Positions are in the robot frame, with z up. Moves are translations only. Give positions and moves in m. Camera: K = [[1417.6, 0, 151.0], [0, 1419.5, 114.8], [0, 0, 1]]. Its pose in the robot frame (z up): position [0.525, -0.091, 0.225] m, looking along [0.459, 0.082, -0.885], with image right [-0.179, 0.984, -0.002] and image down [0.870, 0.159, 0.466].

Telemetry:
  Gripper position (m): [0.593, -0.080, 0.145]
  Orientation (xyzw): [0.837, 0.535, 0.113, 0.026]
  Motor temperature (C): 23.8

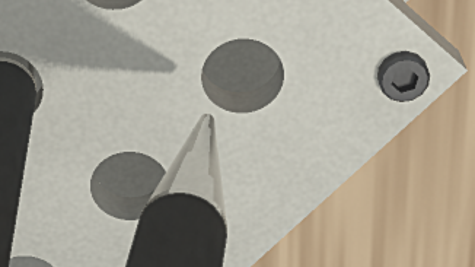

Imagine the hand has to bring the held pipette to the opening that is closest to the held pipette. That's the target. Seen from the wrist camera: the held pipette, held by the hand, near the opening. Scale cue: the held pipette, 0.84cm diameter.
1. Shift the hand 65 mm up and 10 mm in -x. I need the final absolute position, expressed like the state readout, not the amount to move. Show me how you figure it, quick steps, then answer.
Now at [0.593, -0.080, 0.145]
Move by [-0.010, 0.000, 0.065]
x: 0.593 - 0.010 = 0.583
y: -0.080 + 0.000 = -0.080
z: 0.145 + 0.065 = 0.210
So: [0.583, -0.080, 0.210]
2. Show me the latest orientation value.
[0.837, 0.535, 0.113, 0.026]
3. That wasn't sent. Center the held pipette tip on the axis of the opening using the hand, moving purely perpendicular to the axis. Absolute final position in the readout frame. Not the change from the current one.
[0.593, -0.075, 0.145]
